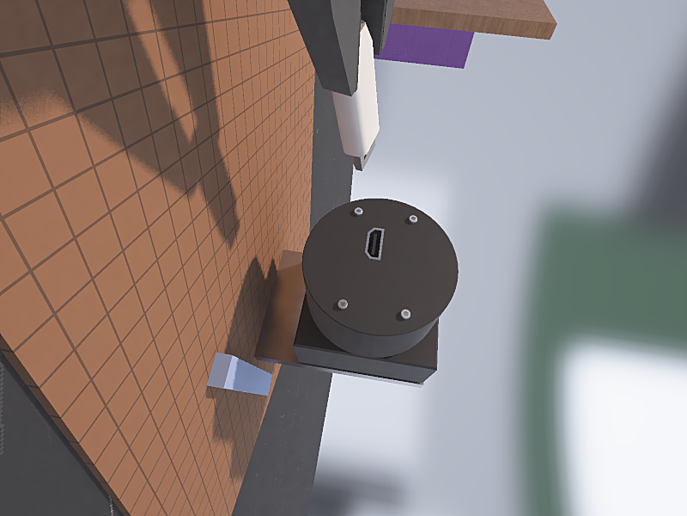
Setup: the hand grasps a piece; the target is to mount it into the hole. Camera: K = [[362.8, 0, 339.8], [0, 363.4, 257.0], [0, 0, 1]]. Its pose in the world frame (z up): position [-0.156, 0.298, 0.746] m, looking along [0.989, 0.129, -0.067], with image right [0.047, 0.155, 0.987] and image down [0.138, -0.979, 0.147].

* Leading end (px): (363, 157)
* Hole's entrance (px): (374, 243)
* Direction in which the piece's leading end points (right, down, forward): [0.15, 0.47, 0.87]
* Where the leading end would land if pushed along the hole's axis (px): (358, 212)
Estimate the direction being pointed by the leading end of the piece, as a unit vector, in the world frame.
[0.93, -0.32, 0.16]
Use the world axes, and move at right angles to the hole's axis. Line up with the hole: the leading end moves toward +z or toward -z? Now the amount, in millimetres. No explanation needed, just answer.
10 mm +z
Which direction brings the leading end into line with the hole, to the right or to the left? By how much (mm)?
9 mm right
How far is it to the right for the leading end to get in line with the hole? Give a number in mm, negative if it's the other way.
9
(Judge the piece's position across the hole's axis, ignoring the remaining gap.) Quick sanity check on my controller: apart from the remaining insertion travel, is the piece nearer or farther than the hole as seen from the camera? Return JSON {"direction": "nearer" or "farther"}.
{"direction": "farther"}
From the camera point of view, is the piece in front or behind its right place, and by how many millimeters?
Behind, 16 mm
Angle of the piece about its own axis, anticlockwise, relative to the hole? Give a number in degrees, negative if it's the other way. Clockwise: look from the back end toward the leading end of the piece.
-15
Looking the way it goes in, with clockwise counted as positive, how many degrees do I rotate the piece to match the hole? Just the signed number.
-15
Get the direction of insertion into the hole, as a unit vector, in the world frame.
[0.93, -0.36, 0.00]
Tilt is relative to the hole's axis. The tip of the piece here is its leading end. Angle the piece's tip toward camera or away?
toward
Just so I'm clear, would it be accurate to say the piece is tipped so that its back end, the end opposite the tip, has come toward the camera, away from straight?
Yes
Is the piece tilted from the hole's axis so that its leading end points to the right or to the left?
Right
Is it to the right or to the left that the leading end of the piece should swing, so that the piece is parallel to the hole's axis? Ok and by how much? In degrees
9° left
